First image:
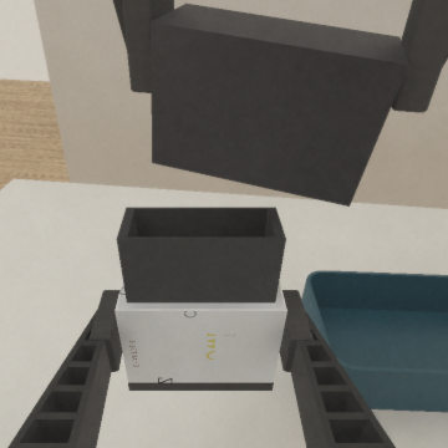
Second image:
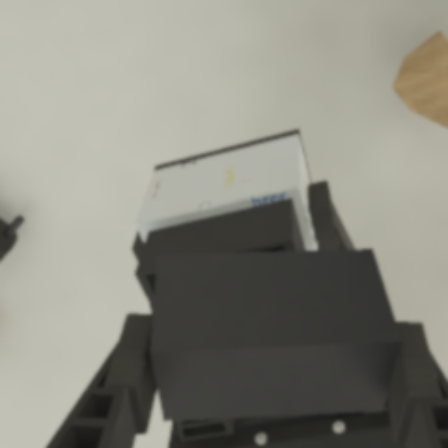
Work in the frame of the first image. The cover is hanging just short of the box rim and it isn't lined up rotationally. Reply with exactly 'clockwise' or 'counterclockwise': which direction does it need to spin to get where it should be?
counterclockwise

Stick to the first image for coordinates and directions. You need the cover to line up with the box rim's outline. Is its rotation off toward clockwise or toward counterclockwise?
It's off toward clockwise.

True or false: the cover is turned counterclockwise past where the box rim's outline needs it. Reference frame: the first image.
False

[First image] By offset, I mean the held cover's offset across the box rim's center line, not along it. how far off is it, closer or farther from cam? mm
farther, 7.0 mm

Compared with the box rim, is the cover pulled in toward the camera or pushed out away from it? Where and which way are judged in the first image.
Pushed out

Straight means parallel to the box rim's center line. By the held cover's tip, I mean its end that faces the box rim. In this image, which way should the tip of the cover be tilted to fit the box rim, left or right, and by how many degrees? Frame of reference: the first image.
Right, 5 degrees

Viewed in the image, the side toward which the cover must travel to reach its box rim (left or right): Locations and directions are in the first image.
Left

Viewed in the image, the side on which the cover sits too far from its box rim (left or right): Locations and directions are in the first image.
Right

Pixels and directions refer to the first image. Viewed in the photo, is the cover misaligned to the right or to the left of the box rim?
Right

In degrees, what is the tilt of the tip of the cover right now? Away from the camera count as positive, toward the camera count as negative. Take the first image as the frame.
+6°

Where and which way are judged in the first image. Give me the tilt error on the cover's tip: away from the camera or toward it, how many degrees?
Away from the camera, 6°

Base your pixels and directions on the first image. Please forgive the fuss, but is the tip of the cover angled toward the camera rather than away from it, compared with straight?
No
